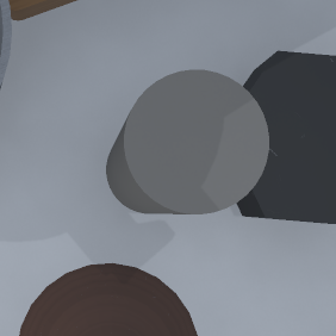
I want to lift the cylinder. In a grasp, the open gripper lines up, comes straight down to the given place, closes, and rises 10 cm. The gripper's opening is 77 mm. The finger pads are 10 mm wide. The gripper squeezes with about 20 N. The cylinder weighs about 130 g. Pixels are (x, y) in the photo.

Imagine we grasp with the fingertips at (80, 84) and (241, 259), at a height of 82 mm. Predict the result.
It's held firmly, and lifts cleanly.
